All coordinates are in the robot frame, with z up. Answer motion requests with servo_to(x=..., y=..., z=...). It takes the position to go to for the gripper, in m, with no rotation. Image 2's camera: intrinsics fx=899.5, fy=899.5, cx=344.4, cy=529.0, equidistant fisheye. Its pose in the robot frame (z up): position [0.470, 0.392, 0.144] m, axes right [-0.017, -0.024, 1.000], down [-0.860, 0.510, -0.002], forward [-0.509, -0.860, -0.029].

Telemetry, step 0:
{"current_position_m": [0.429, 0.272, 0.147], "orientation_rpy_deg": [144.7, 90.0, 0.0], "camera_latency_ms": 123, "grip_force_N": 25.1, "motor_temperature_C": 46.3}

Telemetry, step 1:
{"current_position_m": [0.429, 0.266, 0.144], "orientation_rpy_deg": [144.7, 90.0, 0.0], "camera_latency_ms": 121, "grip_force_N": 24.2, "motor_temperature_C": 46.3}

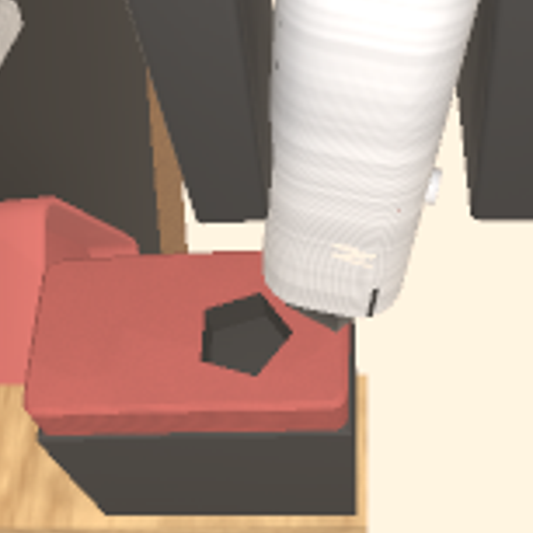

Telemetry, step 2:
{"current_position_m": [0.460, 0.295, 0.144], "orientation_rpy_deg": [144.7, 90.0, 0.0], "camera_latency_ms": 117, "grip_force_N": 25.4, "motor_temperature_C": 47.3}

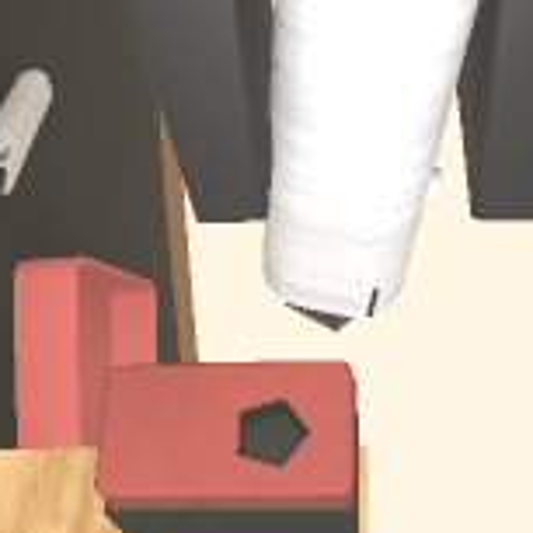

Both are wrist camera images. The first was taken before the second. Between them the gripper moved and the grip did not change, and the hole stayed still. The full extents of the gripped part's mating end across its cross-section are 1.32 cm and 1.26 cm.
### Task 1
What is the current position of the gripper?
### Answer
[0.460, 0.295, 0.144]
